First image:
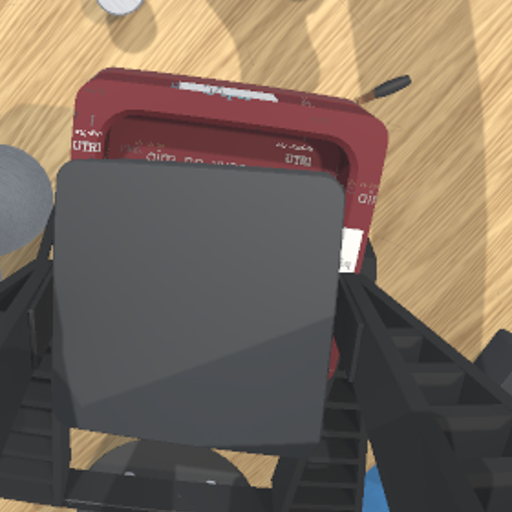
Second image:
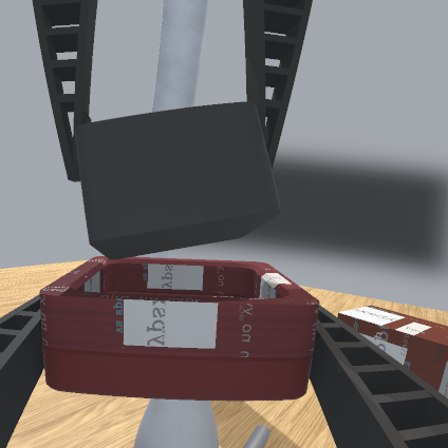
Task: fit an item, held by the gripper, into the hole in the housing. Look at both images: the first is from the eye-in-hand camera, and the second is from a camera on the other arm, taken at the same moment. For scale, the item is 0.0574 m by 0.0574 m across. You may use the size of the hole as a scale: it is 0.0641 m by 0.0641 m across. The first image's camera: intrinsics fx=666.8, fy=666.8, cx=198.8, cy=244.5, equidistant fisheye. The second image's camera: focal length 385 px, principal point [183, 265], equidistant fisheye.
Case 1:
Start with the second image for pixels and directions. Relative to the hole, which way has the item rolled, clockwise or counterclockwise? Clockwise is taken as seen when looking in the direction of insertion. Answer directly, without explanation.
counterclockwise
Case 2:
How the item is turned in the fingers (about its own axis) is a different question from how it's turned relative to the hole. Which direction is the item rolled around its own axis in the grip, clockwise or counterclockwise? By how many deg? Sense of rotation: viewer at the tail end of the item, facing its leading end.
clockwise, 1°
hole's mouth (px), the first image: [216, 246]
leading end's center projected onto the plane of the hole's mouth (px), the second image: [180, 275]
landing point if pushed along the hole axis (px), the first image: [214, 259]
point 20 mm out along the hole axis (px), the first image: [218, 277]
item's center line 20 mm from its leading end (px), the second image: [171, 185]
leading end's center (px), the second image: [181, 239]
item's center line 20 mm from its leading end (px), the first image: [201, 296]
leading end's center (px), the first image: [215, 279]
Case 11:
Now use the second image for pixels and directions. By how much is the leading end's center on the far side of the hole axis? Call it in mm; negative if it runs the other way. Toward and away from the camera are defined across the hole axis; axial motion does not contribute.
-3.8
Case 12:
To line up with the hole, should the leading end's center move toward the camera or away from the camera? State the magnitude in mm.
away, 3.8 mm
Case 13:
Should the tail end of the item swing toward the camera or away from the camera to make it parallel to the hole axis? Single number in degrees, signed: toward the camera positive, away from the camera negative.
+13
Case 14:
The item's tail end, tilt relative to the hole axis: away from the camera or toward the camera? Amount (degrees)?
away, 13°
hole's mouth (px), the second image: [180, 274]
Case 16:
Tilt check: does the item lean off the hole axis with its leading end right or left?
right
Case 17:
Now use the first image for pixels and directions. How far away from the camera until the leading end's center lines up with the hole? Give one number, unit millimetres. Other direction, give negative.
-3.7
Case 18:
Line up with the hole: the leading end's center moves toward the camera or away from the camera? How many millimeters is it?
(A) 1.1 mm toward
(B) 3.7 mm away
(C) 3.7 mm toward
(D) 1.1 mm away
C
